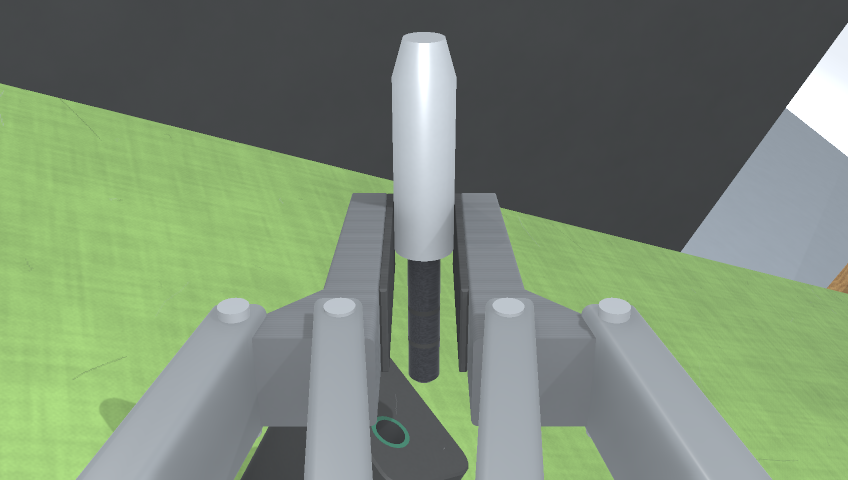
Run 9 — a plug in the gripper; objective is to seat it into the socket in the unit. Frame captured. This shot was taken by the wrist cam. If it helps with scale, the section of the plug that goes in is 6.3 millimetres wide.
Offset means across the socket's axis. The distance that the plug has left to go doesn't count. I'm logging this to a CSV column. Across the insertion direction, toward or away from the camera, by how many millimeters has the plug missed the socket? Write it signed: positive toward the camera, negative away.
-2
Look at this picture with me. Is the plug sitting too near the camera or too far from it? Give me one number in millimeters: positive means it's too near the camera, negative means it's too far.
-2 mm
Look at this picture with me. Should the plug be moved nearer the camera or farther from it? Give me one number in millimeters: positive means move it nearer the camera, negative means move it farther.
+2 mm
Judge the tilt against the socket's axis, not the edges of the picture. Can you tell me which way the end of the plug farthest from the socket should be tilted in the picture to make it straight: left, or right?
Right
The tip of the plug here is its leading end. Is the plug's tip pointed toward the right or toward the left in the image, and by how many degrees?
Toward the right, 26°
